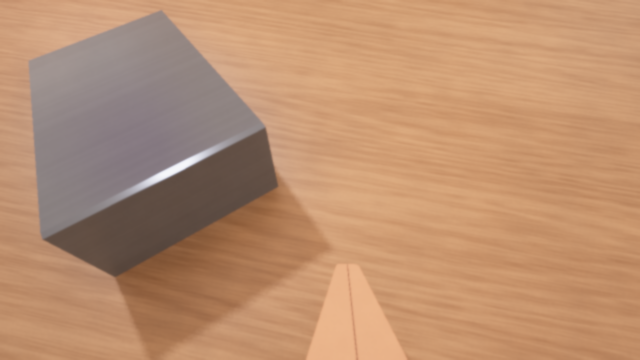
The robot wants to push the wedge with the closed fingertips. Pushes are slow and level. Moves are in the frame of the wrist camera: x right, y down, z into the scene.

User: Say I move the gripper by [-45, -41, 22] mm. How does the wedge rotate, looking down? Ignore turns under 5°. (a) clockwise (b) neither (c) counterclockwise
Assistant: c

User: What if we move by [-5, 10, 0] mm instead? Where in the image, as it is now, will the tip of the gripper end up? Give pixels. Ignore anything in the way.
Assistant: [325, 308]

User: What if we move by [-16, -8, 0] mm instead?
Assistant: [282, 236]

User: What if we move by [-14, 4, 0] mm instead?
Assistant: [292, 284]
